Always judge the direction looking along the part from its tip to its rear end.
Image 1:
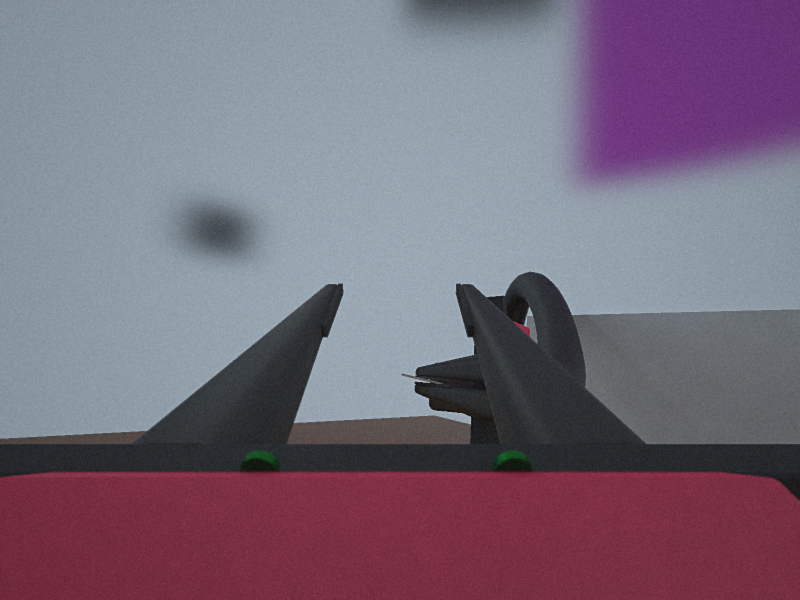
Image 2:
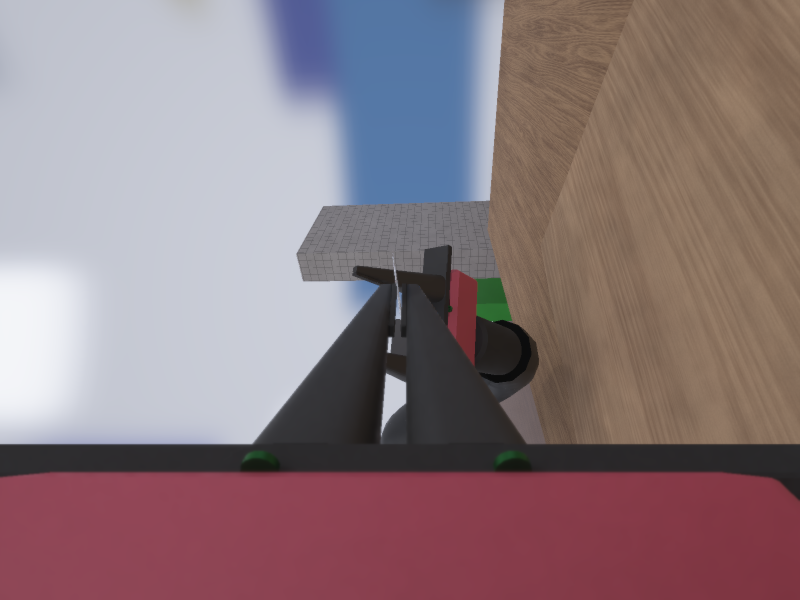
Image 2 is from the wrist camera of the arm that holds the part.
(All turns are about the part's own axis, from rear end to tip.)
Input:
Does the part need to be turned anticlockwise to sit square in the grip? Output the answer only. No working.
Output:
Yes

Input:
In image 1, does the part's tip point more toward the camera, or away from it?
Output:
Toward

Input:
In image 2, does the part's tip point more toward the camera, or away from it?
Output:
Away

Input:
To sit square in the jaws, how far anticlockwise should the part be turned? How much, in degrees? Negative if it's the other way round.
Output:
9
